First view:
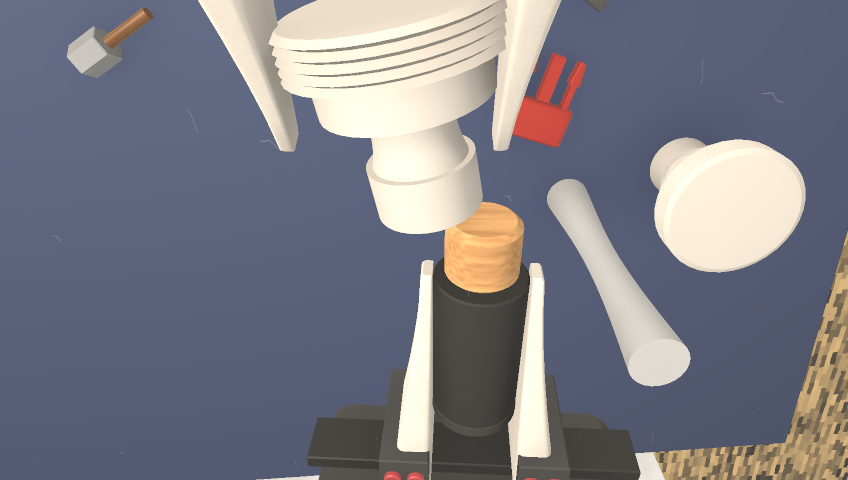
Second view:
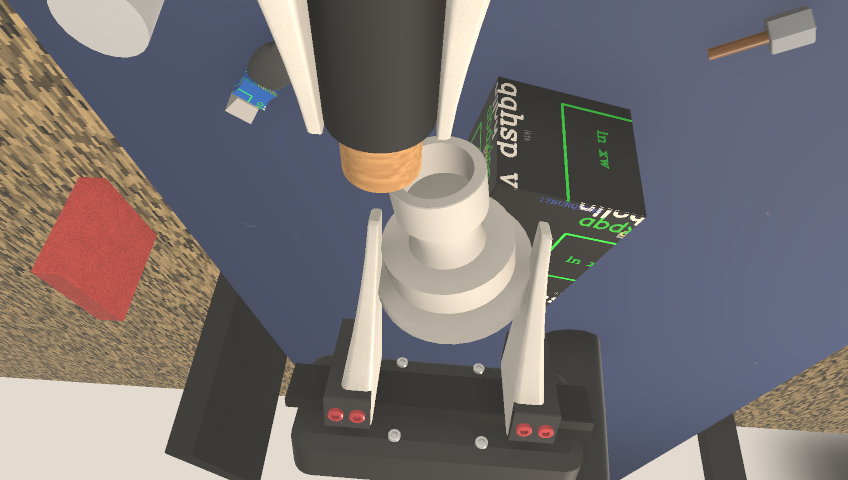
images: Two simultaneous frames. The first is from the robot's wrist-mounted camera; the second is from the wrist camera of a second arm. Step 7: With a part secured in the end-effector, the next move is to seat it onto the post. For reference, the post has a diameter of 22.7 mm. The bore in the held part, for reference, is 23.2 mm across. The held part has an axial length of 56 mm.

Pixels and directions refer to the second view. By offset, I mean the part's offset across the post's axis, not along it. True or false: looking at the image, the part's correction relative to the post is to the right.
False
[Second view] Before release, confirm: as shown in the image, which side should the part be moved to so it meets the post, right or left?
Left
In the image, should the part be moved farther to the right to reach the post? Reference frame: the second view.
No
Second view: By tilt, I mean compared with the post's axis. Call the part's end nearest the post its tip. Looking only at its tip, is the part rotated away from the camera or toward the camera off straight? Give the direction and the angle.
Away from the camera, 2°
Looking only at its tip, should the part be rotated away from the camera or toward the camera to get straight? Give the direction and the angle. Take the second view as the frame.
Toward the camera, 2°
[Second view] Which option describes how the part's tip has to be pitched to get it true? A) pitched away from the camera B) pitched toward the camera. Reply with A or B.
B
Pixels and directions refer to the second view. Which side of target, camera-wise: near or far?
Far.
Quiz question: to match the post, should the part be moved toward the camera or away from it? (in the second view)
Toward it
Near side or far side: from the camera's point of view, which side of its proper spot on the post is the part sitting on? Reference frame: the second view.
Far side
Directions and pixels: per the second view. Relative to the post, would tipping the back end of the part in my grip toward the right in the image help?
No
